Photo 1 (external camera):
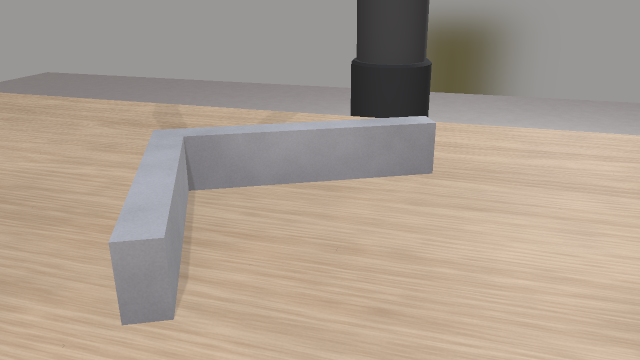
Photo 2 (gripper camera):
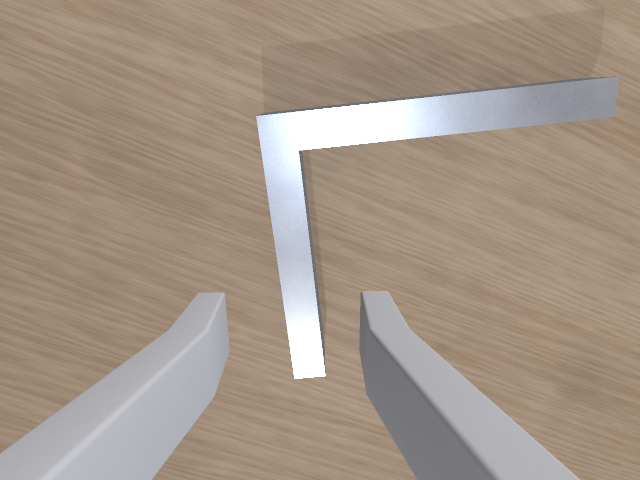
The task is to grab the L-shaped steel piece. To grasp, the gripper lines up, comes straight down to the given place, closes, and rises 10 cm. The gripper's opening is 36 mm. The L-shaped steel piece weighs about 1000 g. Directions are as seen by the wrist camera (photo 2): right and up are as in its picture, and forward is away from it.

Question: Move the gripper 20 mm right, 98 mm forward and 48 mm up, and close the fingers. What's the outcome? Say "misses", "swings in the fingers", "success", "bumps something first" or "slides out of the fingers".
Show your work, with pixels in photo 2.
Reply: Open fingertips: (308, 188) and (381, 187)
Their height above the table: 9 mm
Way in: a finger hits the L-shaped steel piece at (291, 178).
Answer: bumps something first

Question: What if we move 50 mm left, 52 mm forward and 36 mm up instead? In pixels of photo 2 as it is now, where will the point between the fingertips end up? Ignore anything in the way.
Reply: (173, 204)

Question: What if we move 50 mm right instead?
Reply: (476, 322)

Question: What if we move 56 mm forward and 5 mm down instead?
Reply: (302, 307)

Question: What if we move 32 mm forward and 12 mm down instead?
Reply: (299, 341)
